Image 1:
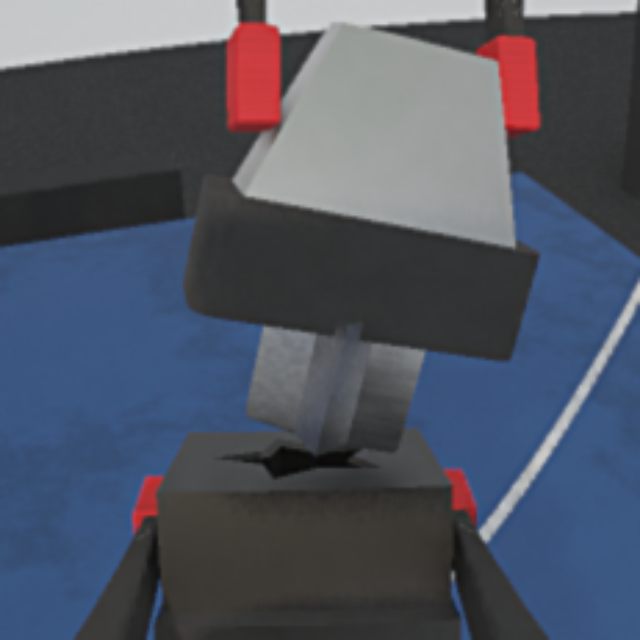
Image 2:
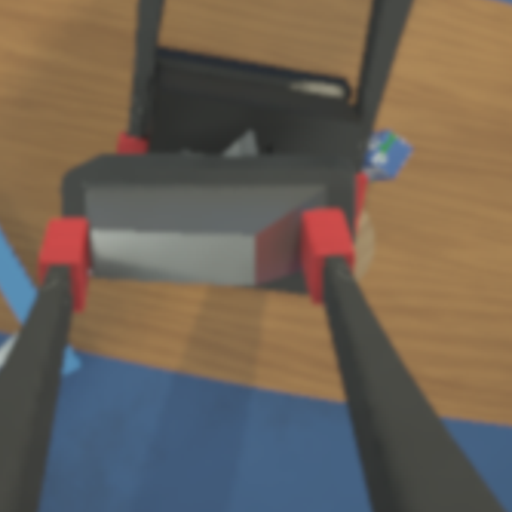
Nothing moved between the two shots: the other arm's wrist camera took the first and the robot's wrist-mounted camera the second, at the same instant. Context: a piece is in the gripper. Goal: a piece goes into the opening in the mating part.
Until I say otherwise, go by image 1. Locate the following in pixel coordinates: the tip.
(322, 427)
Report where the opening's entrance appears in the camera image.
(303, 456)
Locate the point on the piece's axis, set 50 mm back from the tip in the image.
(393, 132)
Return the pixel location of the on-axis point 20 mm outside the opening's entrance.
(301, 342)
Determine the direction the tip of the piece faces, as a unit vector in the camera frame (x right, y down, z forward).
[-0.22, 0.95, 0.21]
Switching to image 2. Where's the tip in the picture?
(233, 187)
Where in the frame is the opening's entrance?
(242, 199)
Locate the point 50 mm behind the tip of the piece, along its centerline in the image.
(190, 237)
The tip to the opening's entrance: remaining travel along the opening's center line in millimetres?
6.2 mm
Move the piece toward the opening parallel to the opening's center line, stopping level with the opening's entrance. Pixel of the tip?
(232, 177)
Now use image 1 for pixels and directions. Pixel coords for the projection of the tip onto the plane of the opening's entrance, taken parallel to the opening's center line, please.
(323, 462)
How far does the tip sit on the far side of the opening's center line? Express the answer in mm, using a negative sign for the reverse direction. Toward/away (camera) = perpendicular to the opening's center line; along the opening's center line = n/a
-4.9
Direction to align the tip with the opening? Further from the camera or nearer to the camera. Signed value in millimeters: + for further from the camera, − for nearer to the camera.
+4.9
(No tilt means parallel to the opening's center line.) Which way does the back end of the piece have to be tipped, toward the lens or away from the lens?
Away from the lens
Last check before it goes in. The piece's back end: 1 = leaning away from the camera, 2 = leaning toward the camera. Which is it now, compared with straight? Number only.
2
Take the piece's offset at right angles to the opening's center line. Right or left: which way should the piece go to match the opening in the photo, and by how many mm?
Left, 3.3 mm
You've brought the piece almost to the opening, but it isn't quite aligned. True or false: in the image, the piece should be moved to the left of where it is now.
True
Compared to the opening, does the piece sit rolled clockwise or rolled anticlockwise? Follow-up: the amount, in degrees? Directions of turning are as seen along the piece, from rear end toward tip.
Anticlockwise, 12 degrees
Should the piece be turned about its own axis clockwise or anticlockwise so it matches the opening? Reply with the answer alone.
Clockwise
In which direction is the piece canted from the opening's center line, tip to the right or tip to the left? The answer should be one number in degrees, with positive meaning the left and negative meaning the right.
+14
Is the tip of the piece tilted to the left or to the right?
The tip is tilted to the left.
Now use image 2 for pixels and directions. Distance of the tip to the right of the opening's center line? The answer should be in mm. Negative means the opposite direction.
-1.5
